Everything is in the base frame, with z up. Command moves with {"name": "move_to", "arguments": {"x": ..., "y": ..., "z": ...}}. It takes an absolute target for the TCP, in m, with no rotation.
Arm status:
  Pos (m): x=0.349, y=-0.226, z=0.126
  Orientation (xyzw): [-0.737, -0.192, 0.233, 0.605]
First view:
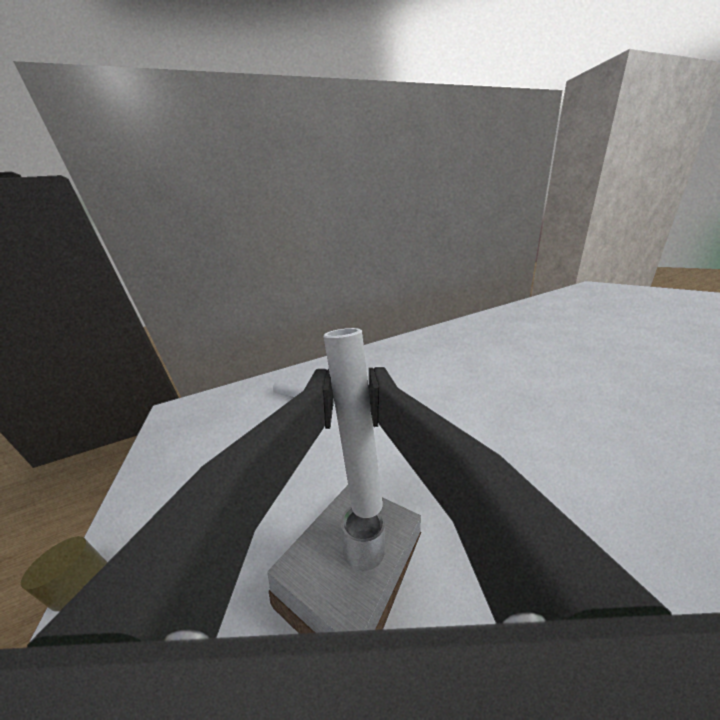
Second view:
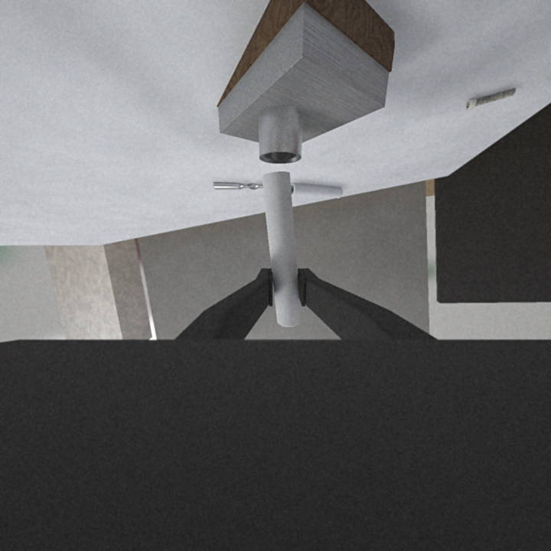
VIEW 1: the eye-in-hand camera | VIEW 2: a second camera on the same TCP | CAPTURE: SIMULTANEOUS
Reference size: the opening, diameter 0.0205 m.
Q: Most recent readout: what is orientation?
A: [-0.737, -0.192, 0.233, 0.605]
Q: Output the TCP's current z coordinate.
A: 0.126
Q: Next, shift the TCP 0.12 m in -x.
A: {"name": "move_to", "arguments": {"x": 0.229, "y": -0.226, "z": 0.126}}
